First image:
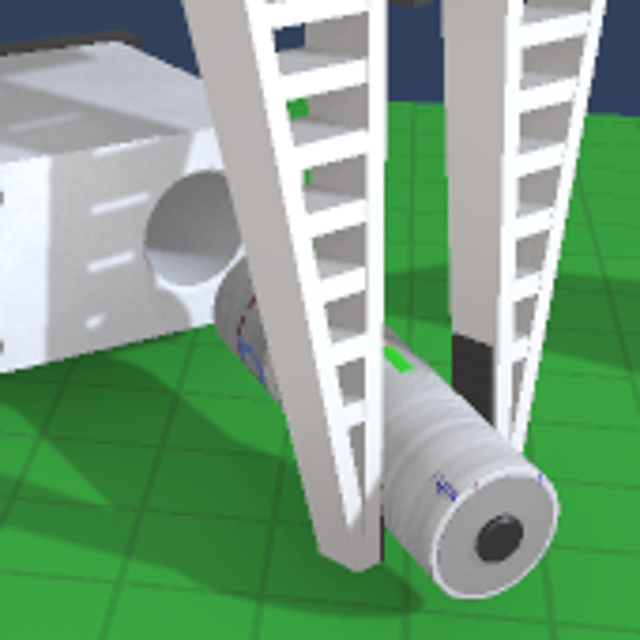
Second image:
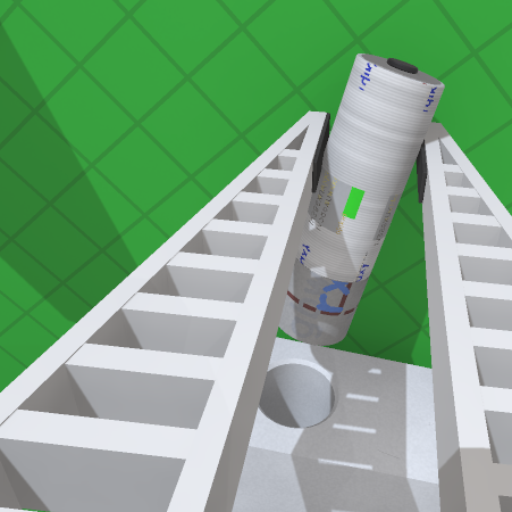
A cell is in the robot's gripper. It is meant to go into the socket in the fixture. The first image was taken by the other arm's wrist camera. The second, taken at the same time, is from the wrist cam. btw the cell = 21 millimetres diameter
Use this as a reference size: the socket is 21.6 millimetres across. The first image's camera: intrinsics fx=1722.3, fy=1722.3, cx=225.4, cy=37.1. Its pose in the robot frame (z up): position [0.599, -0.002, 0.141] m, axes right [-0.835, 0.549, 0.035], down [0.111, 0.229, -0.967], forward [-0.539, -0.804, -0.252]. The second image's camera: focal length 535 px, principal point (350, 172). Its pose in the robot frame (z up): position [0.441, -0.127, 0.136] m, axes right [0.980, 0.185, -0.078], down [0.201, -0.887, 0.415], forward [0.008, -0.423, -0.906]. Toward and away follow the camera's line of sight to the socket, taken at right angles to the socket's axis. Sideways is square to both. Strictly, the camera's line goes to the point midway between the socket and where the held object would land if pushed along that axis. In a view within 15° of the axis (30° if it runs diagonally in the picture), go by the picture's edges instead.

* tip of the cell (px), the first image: (267, 297)
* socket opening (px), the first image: (200, 231)
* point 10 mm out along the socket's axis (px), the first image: (231, 249)
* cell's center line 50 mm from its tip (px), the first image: (420, 456)
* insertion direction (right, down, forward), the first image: [-0.55, -0.23, 0.80]
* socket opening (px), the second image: (296, 390)
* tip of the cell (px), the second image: (309, 319)
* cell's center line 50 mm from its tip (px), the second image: (371, 149)
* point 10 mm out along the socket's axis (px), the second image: (302, 364)
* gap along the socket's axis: 21 mm
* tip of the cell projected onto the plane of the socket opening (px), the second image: (298, 376)
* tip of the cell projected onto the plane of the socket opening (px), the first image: (201, 256)
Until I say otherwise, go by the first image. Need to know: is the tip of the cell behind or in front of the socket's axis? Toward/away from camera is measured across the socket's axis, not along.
behind
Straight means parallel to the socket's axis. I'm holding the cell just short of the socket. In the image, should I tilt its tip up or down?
Down
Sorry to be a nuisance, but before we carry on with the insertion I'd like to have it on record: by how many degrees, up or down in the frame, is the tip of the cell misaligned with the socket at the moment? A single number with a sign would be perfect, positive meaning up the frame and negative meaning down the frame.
+9°
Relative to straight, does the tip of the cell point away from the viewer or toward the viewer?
away
